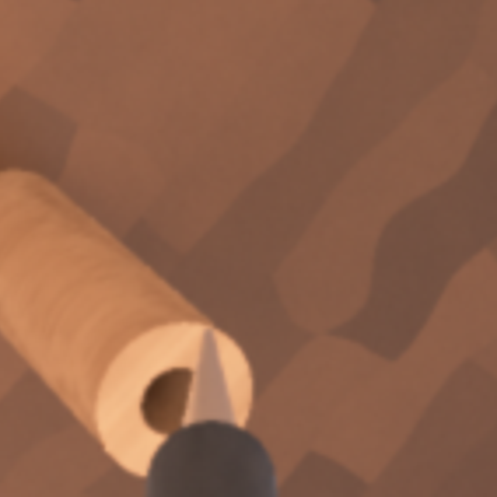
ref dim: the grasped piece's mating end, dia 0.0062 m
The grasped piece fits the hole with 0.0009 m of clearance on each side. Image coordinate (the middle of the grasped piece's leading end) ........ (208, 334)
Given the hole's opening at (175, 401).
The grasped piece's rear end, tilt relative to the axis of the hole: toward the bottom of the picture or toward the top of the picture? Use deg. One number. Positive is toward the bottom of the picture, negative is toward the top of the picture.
-8
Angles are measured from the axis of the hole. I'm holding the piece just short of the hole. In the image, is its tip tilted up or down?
Down
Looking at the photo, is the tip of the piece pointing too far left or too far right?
It's pointing too far right.
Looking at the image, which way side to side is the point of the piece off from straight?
Right
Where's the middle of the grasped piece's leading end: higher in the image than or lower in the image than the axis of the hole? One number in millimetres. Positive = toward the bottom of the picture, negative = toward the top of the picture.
-11
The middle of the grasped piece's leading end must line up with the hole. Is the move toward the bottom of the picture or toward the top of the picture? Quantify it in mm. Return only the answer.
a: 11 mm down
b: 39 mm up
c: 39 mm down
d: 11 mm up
a
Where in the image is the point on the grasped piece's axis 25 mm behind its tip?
(209, 392)
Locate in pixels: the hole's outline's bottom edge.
(174, 435)
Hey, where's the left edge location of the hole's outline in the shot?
(140, 406)
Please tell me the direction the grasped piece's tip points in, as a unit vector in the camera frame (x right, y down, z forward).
[0.03, -0.30, 0.95]
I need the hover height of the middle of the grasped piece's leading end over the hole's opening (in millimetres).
10
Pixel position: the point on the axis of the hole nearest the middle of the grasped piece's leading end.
(209, 436)
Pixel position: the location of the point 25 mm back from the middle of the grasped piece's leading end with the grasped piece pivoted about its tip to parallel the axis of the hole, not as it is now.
(306, 421)
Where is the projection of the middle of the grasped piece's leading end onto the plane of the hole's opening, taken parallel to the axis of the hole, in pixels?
(172, 302)
